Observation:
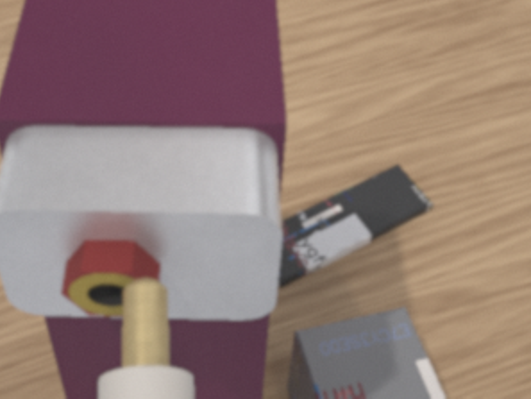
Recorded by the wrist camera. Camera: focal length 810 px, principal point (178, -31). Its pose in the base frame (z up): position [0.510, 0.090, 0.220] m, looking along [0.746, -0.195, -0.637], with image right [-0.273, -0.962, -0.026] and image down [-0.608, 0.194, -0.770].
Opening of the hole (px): (109, 295)
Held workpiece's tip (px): (145, 284)
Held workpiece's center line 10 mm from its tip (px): (145, 370)
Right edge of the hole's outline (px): (132, 296)
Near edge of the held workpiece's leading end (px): (146, 278)
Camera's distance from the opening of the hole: 11.6 cm
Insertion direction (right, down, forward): [0.04, -0.64, 0.77]
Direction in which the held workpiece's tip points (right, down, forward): [-0.03, -0.75, 0.66]
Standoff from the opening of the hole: 2 mm
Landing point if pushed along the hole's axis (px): (146, 268)
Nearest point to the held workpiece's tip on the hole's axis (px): (108, 310)
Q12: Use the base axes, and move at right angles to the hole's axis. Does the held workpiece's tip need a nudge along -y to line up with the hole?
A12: No
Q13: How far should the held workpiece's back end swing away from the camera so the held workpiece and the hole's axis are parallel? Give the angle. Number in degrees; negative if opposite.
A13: -8
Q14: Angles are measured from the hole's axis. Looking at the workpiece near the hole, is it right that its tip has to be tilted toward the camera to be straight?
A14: No
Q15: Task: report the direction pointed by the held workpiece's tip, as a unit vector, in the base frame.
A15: [0.96, -0.24, 0.16]
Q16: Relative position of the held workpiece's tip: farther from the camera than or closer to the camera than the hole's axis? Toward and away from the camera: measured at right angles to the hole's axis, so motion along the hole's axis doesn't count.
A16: Closer
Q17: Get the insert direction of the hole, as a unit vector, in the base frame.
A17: [0.95, -0.31, 0.00]
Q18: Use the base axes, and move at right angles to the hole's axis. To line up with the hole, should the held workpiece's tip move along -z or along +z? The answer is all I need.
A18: -z
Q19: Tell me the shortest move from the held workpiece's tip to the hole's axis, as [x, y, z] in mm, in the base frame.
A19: [1.6, 5.0, -6.8]
